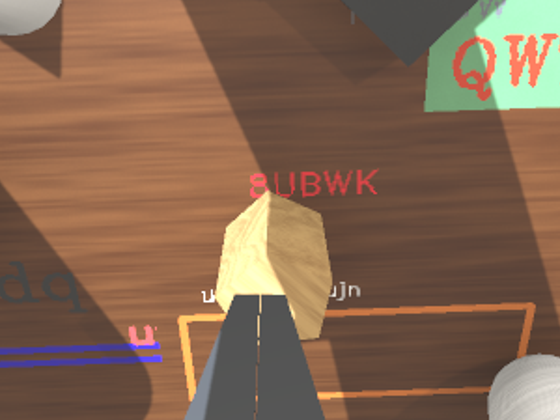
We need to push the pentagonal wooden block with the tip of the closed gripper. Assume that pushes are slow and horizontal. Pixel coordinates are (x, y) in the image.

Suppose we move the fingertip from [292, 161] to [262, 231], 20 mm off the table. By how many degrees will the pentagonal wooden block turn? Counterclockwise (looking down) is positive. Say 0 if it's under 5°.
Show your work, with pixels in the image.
In the image, it goes mostly down.
The center of mass is at [276, 265].
The push's line passes left of the center of mass.
Pushing down, left of the center of mass, turns it counterclockwise.
Answer: 17
